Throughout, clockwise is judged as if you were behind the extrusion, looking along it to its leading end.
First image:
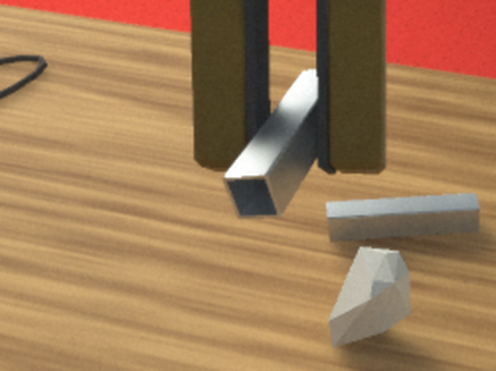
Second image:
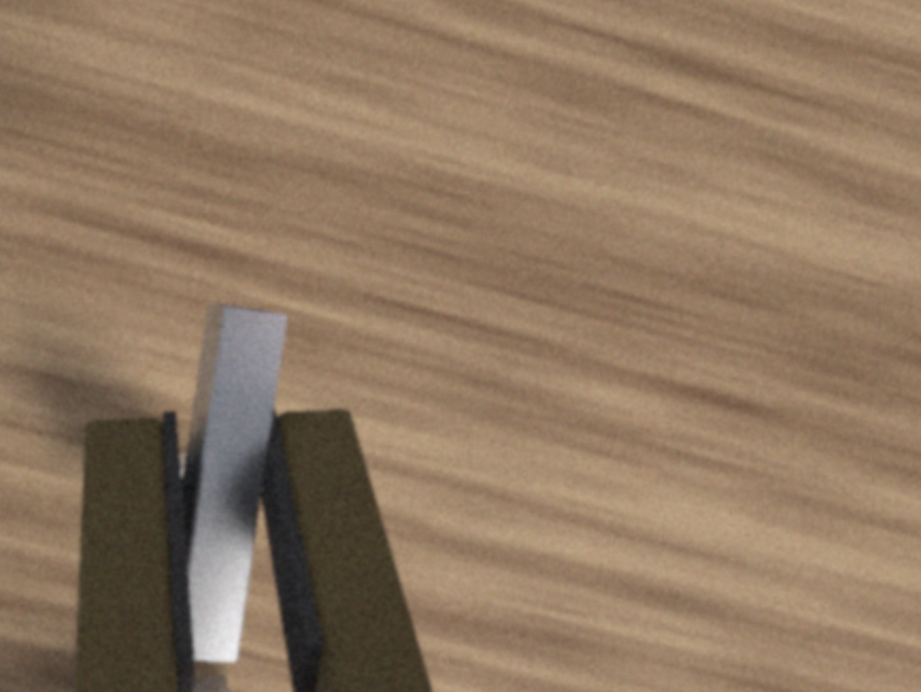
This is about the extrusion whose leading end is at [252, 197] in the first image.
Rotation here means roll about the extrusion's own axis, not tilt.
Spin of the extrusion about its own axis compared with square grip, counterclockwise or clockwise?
clockwise
